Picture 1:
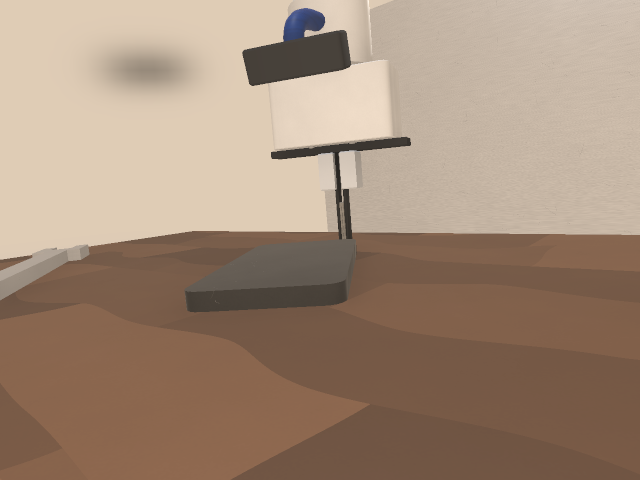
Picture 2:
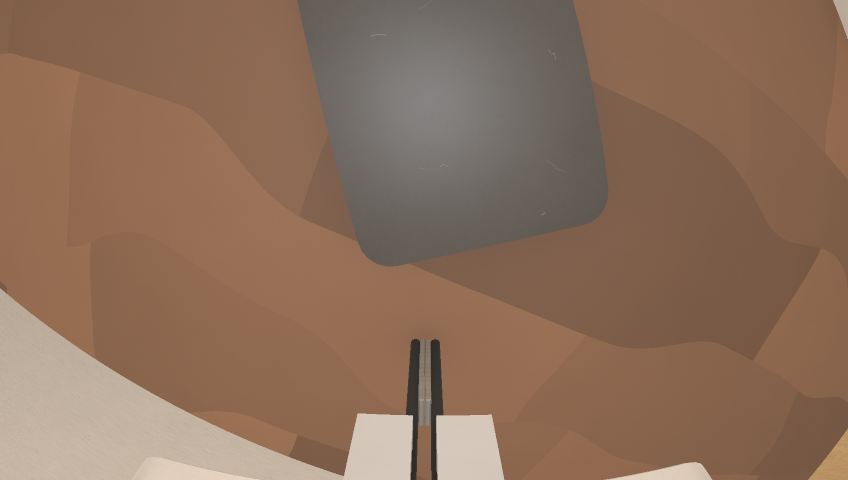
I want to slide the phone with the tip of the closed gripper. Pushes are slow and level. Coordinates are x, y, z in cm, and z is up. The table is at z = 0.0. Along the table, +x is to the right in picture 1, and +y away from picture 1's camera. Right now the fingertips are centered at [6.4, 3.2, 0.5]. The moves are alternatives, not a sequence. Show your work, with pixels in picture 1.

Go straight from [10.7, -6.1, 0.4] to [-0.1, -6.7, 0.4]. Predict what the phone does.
Center of mass: [290, 266]
Path: [418, 252] to [253, 266]
Looking along the push, its line passes 1.2 cm right of the center of mass.
Pushing on the right turns it counterclockwise.
Answer: It slides, and turns counterclockwise by about 30° (seen from above).

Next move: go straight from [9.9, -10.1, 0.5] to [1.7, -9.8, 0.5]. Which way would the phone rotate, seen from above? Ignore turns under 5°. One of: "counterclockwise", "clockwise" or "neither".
Center of mass: [290, 266]
Path: [420, 263] to [275, 273]
Looking along the push, its line passes 2.1 cm left of the center of mass.
Pushing on the left turns it clockwise.
Answer: clockwise

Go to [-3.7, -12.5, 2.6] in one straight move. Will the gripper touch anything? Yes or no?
Path of the gripper's tip: [345, 239] to [163, 251]
Height above the table: 0.5 cm to 2.6 cm
After 3.3 cm, a finger hits the phone at [327, 240].
Answer: Yes

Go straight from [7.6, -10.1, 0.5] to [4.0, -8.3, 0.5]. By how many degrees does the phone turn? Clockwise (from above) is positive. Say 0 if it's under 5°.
Center of mass: [290, 266]
Path: [379, 266] to [315, 266]
Looking along the push, its line passes 0.2 cm right of the center of mass.
That leaves almost no lever to turn it.
Answer: 0

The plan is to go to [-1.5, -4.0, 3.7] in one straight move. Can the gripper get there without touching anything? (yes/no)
Path of the gripper's tip: [345, 239] to [233, 215]
Height above the table: 0.5 cm to 3.7 cm
Nothing is in the way.
Answer: yes

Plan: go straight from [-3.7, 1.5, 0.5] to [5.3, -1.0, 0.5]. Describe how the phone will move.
Center of mass: [290, 266]
Path: [223, 252] to [333, 247]
Looking along the push, its line passes 7.3 cm left of the center of mass.
Pushing on the left turns it clockwise.
Answer: It slides, and turns clockwise by about 30° (seen from above).
